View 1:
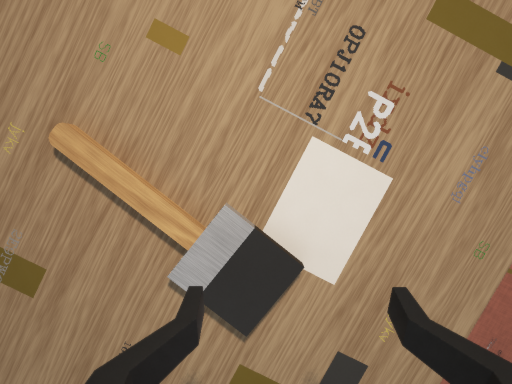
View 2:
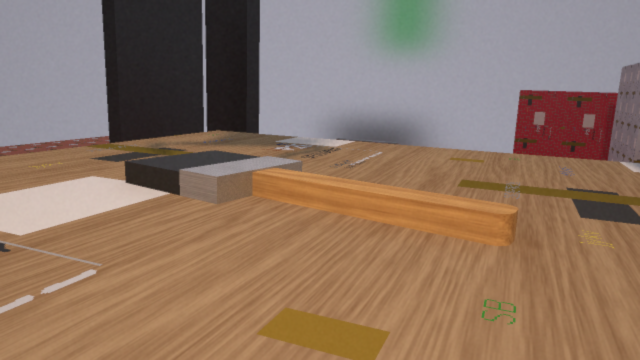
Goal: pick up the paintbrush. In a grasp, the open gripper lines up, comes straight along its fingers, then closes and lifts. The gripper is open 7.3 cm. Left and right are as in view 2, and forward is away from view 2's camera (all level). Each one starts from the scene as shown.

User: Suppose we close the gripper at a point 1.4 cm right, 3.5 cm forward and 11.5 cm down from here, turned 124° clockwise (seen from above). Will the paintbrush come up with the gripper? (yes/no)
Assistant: yes

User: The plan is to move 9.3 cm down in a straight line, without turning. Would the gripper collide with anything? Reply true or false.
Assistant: false

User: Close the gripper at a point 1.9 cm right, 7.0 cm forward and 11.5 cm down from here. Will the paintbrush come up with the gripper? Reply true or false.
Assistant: false

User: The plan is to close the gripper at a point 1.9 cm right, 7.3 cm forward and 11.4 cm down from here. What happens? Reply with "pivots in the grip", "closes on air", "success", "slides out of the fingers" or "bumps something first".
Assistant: slides out of the fingers

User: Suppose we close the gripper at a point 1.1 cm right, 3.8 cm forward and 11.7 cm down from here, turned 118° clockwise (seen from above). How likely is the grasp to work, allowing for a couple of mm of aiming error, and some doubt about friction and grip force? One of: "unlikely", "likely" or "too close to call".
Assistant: likely

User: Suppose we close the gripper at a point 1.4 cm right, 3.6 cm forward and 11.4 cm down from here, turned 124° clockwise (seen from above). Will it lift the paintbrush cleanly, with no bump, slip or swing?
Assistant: Yes

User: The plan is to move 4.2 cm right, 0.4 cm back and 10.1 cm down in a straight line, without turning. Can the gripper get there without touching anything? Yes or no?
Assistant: Yes

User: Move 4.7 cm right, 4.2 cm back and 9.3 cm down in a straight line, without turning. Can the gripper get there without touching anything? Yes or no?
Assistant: Yes
